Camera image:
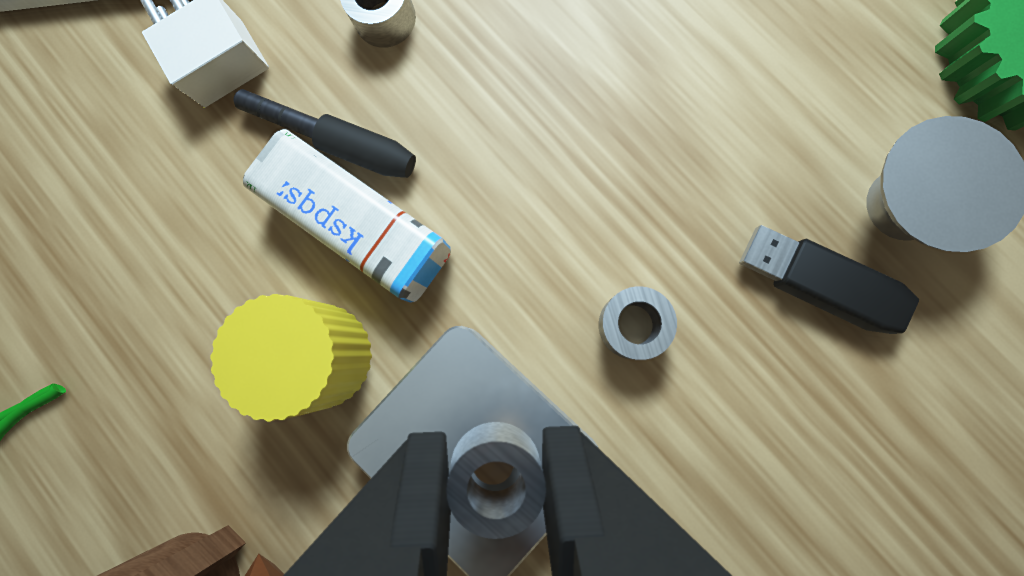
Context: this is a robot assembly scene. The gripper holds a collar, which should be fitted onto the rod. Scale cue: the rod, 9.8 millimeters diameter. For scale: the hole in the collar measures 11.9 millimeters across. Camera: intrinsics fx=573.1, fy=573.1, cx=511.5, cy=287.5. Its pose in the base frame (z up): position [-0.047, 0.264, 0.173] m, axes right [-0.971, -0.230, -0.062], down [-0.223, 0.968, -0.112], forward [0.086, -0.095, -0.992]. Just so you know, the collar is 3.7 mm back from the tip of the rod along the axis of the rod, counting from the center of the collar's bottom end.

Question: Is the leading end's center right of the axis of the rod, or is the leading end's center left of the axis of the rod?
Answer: right
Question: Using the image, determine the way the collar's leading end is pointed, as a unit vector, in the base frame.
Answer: [0.14, -0.13, -0.98]
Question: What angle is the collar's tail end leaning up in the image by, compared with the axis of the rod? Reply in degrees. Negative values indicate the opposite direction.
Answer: -9
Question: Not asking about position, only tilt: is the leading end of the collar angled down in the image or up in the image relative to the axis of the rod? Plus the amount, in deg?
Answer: up, 9 deg
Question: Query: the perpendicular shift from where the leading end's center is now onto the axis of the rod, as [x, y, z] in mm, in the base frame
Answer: [0.9, 0.4, 0.0]
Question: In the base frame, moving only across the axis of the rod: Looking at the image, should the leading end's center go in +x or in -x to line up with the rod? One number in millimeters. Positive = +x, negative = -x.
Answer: 1
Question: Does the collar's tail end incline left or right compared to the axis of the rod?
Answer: right
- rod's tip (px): (492, 463)
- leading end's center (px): (495, 465)
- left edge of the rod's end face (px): (471, 462)
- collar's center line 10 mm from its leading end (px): (496, 482)
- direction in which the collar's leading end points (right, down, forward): [-0.04, -0.05, 1.00]
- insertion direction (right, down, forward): [0.06, 0.11, 0.99]
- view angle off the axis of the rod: 12 deg
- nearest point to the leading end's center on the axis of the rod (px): (491, 466)
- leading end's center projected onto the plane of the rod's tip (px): (497, 462)
